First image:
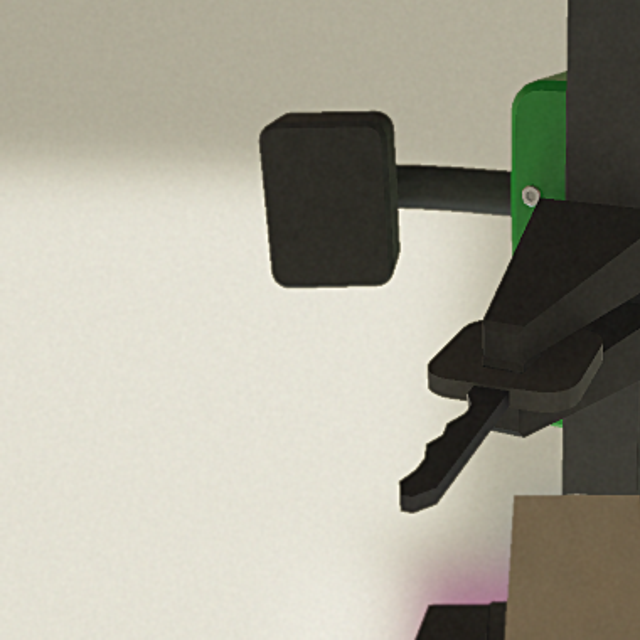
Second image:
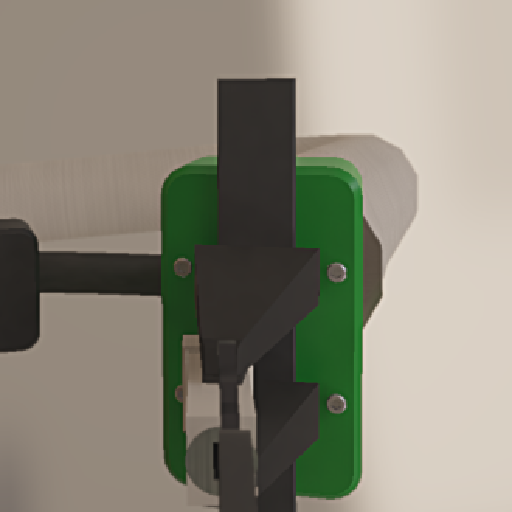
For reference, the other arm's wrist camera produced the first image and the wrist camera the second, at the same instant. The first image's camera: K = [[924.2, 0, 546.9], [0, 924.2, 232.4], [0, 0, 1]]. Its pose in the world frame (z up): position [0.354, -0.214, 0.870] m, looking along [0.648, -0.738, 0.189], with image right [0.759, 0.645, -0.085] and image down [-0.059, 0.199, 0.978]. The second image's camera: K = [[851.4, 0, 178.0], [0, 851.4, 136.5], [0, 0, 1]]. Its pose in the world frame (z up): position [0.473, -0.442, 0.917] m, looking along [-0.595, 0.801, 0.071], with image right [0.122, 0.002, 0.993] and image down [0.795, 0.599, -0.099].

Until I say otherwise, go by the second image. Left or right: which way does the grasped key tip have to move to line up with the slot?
left
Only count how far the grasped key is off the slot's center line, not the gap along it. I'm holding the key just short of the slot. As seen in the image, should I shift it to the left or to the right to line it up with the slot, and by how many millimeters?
To the left, 2.2 mm
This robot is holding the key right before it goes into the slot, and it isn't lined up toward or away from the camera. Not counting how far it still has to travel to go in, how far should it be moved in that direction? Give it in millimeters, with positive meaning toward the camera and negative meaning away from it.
-22.8 mm
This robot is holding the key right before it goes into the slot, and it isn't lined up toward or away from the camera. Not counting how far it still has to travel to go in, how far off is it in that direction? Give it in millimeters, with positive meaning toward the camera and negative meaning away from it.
+22.8 mm
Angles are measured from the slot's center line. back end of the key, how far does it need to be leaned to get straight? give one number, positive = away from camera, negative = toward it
-16.9°
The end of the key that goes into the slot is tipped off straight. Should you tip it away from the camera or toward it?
away
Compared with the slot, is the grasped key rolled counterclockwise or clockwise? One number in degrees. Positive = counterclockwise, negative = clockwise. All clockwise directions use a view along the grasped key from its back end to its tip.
0.2
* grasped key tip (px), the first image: (405, 504)
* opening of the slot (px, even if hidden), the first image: (576, 536)
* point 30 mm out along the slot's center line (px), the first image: (570, 421)
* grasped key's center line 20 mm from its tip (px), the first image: (461, 433)
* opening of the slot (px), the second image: (221, 461)
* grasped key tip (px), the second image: (226, 345)
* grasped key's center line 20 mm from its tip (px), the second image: (230, 428)
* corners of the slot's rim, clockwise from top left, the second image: (212, 442), (230, 442), (230, 480), (213, 480)
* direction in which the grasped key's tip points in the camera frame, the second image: [0.03, -0.35, 0.94]
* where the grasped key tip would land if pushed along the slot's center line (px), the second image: (225, 330)
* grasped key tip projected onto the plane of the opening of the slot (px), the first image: (396, 541)
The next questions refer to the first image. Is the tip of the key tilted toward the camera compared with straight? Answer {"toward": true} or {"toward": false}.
{"toward": false}
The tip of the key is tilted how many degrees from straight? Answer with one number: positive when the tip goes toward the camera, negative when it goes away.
-2.1°
